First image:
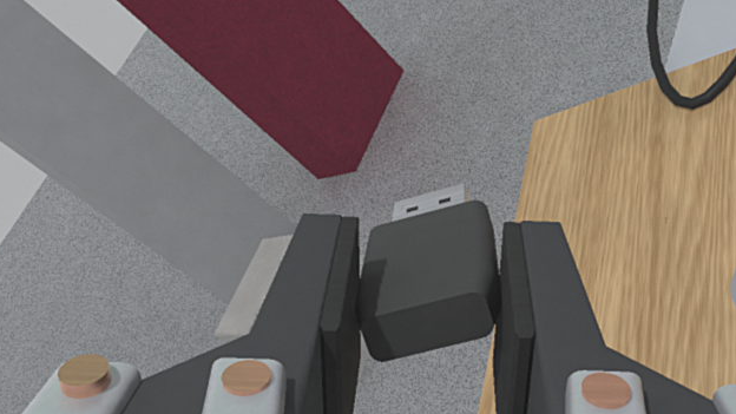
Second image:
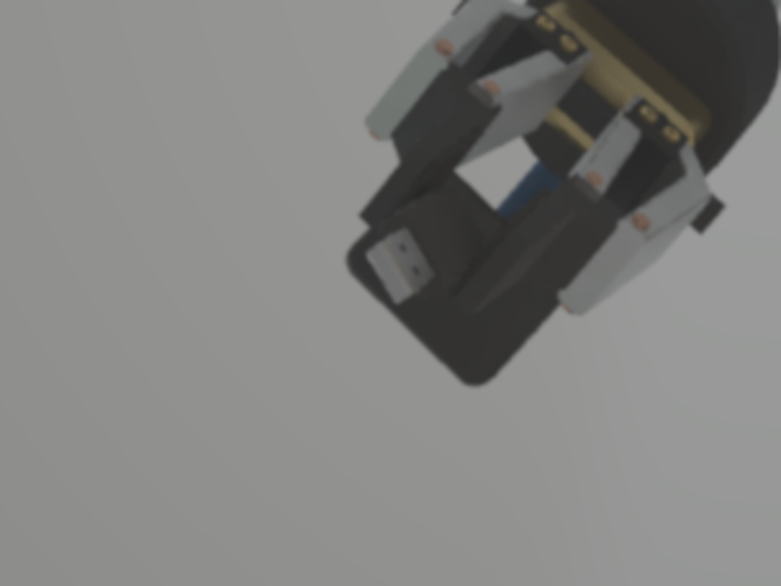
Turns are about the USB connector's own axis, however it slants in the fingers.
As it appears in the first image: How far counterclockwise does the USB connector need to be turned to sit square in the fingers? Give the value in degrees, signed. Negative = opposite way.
-18
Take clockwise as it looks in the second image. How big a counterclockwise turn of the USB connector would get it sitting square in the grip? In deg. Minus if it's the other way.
18
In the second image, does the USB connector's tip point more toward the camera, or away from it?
toward
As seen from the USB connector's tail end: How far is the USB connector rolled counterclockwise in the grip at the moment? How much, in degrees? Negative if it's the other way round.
18
